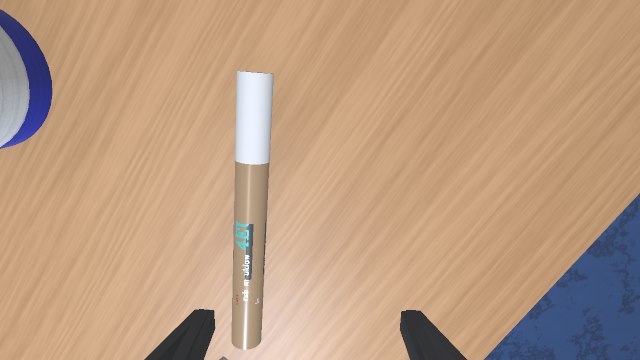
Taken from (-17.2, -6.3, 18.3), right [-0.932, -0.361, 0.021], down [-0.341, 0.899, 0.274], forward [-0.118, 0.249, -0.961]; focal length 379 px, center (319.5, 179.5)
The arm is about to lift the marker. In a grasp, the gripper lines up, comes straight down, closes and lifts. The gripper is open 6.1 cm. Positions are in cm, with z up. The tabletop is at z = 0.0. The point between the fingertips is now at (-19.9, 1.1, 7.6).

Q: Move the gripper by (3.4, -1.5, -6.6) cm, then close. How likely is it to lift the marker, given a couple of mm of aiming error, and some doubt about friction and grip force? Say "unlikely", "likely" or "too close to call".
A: too close to call

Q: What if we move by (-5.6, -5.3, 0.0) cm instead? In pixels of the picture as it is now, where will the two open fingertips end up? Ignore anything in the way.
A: (437, 235) and (630, 237)

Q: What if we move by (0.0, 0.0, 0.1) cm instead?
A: (214, 320) and (400, 321)
